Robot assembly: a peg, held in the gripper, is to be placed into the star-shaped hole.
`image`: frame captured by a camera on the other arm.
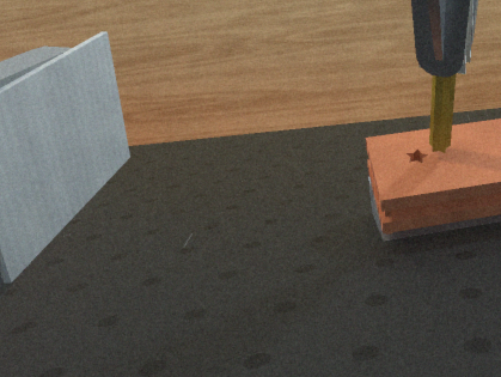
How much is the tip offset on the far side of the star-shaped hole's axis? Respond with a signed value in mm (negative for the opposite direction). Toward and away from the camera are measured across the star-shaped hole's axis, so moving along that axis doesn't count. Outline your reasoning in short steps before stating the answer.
Tip at (439, 147), star-shaped hole at (416, 156)
Gap along the axis ≈ 3.9 mm
Pushed straight in, it lands at (439, 153)
Its miss has a component of 3.4 px to the far side
Scale that way ≈ 1.36 px/mm
Offset = 3.4 / 1.36 = 2.5 mm
=> 2.5

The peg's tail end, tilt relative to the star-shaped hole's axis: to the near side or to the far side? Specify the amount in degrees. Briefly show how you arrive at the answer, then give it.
If it were straight, the peg would be seen about 50° from end-on
It's seen about 52° from end-on
Its tail end leans 52 - 50 = 2° to the far side, so its tip points to the near side
=> far side, 2°

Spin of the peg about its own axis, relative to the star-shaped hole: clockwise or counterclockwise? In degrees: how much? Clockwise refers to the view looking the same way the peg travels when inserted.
clockwise, 1°

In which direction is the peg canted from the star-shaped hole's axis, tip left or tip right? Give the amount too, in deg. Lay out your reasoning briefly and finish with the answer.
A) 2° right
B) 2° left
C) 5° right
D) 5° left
Tip at (439, 147)
30 mm back along its center line: (442, 93)
If it were straight, that would be at (440, 94)
The difference has a component of 2.1 px right
At about 2.29 px/mm, that's 2.1 / 2.29 = 0.9 mm
Its tail end leans asin(0.9 / 30) = 2° that way, so its tip points left
=> B
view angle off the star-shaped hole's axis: 50°
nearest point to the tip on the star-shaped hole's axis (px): (416, 150)
